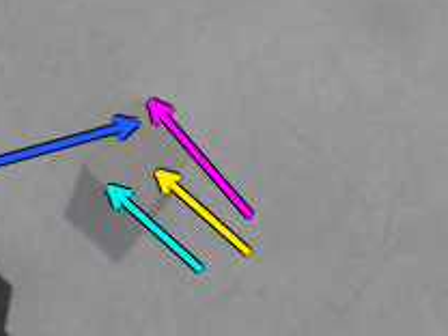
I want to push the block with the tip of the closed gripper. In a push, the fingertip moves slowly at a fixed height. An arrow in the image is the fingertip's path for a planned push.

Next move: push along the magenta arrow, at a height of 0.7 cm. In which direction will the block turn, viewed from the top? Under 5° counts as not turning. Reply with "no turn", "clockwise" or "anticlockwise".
anticlockwise
